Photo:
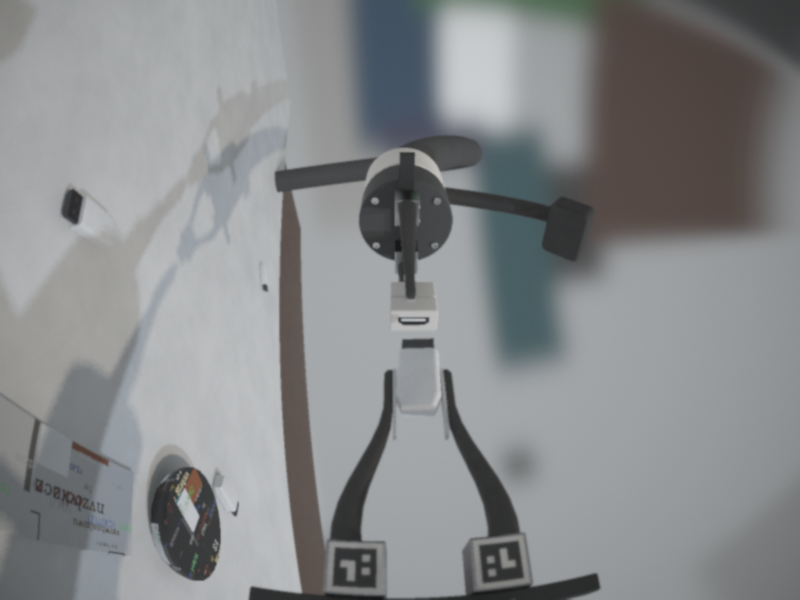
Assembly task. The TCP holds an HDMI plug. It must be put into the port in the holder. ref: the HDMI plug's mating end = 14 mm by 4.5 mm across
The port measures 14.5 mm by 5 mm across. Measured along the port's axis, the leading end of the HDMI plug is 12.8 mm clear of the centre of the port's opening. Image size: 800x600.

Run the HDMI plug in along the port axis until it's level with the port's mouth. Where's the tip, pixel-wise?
(416, 322)
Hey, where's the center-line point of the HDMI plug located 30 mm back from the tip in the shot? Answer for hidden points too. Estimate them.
(418, 393)
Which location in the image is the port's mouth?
(413, 321)
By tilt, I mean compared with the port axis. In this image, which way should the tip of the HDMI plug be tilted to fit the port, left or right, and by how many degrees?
Left, 2 degrees
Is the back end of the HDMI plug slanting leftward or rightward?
It slants leftward.
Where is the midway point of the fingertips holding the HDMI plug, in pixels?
(417, 372)
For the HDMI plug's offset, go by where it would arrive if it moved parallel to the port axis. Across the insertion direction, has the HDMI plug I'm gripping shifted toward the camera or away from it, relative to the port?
It has shifted away from the camera.
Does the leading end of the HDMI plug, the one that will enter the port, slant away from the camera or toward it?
away
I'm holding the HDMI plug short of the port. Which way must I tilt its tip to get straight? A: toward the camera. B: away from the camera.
A
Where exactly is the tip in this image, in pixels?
(417, 342)
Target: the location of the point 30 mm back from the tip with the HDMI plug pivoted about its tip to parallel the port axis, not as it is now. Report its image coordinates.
(421, 396)
